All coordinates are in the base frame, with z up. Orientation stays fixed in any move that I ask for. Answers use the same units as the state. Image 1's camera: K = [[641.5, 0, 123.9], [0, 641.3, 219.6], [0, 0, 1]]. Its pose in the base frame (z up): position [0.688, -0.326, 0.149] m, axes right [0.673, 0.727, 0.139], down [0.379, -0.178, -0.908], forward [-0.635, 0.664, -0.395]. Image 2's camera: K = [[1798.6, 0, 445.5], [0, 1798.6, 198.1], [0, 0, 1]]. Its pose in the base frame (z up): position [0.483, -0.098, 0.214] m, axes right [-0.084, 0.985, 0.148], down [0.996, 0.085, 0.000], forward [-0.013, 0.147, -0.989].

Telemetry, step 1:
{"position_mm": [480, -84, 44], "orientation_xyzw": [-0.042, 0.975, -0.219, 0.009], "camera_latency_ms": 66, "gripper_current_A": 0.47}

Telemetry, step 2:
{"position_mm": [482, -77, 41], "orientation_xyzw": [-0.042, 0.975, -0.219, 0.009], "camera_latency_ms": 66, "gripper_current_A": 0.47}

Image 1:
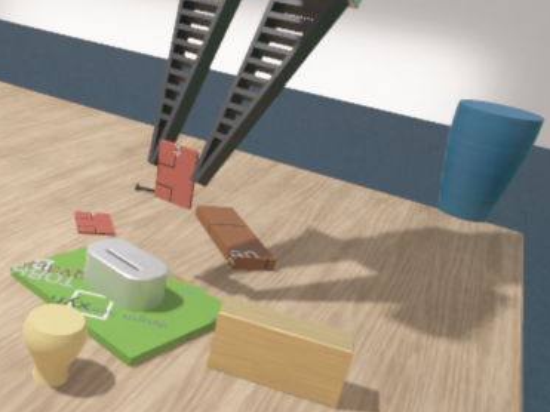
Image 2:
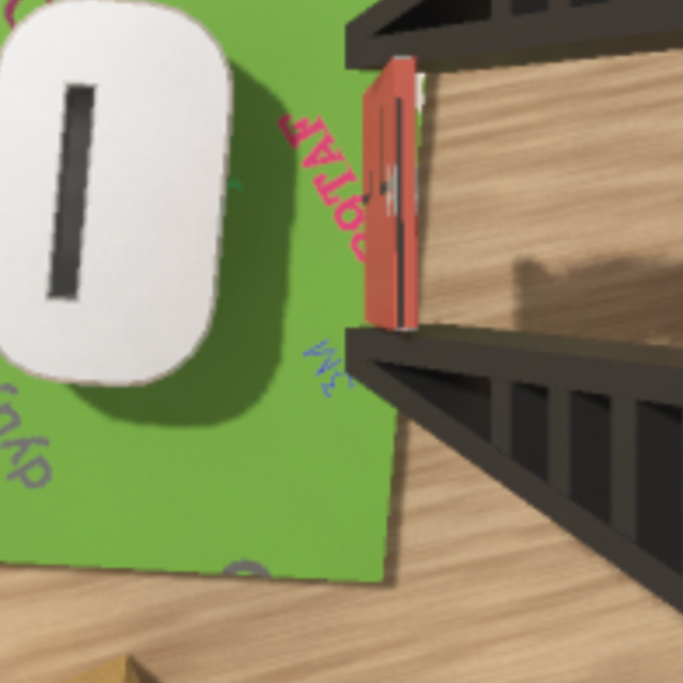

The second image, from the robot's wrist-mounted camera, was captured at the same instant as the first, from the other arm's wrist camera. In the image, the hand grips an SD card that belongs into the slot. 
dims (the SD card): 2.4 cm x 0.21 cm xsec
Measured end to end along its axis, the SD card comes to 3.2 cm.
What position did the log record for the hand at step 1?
[480, -84, 44]
